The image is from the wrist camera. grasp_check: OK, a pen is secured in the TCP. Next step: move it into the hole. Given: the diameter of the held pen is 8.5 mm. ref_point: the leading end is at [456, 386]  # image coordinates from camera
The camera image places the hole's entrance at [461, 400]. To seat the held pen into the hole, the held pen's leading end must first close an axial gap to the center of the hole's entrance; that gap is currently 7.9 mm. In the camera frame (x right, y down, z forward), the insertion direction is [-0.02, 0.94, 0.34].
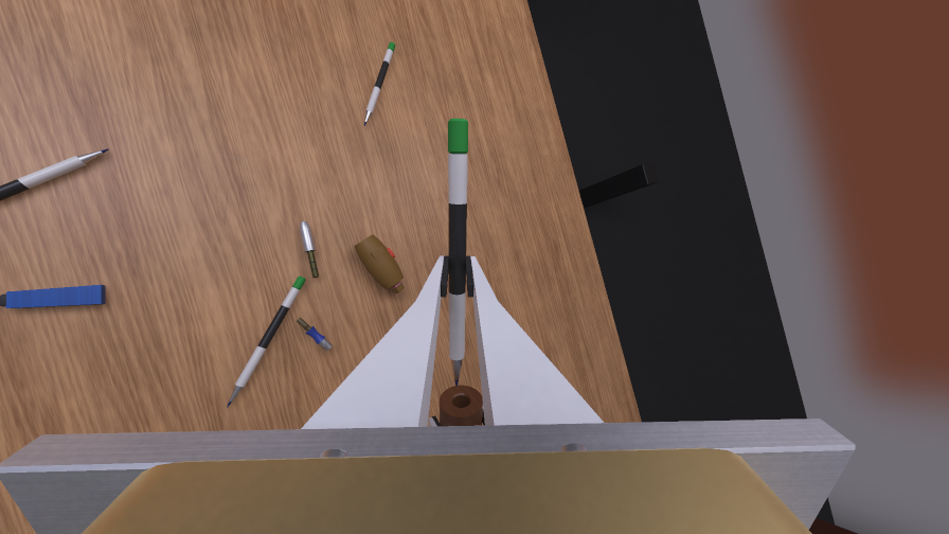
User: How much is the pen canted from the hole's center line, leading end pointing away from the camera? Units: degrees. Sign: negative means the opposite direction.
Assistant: +0.1
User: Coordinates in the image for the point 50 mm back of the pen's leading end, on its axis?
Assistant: [457, 306]
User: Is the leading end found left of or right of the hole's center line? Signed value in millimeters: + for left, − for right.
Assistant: +2.6
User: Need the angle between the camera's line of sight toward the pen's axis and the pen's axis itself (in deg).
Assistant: 49.6 deg
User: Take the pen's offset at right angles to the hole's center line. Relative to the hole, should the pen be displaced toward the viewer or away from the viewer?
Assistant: Toward the viewer
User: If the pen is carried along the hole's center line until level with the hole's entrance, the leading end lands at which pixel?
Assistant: [456, 397]
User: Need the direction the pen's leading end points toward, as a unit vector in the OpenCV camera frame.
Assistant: [-0.02, 0.94, 0.34]
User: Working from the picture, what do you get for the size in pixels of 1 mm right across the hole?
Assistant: 1.8
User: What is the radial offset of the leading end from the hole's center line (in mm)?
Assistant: 3.5 mm
